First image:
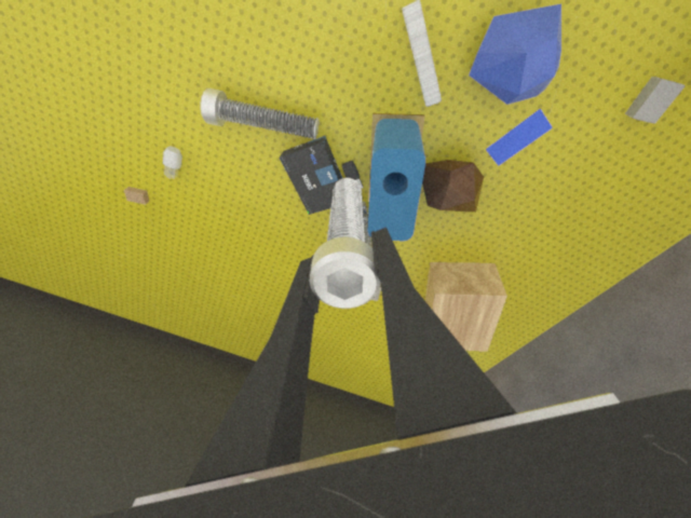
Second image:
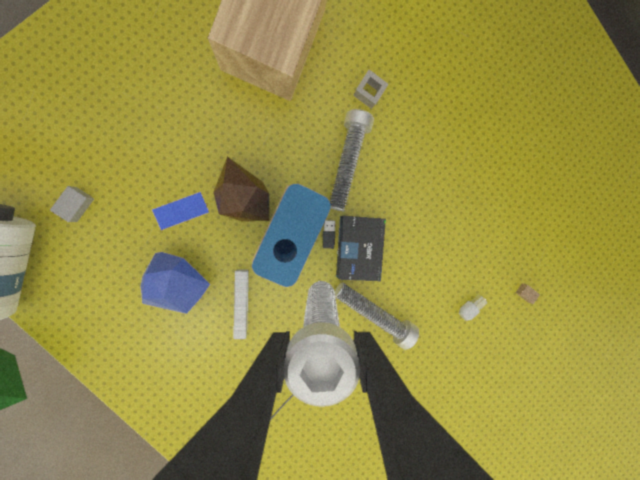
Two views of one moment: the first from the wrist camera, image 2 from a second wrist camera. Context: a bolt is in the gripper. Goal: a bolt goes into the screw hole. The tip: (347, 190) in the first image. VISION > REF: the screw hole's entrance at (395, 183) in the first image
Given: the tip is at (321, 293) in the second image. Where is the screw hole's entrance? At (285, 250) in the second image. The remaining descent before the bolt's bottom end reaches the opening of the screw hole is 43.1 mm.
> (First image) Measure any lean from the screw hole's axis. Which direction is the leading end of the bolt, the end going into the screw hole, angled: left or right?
left

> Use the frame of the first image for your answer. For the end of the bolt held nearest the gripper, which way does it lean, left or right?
right

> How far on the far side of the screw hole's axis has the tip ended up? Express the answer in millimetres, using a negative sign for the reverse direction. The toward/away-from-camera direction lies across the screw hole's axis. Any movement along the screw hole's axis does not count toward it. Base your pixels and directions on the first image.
-13

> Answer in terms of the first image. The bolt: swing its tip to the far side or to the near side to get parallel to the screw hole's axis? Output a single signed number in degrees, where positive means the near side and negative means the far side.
6

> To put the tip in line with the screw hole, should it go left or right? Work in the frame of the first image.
Right
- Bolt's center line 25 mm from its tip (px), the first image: (346, 205)
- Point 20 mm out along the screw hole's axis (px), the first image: (395, 195)
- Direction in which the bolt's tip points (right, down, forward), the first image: [0.01, -0.56, 0.83]
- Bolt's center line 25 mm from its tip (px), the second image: (321, 304)
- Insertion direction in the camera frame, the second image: [-0.13, -0.07, 0.99]
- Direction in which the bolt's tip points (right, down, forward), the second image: [0.00, -0.12, 0.99]
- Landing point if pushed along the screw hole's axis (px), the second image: (314, 281)
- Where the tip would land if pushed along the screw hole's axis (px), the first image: (352, 165)
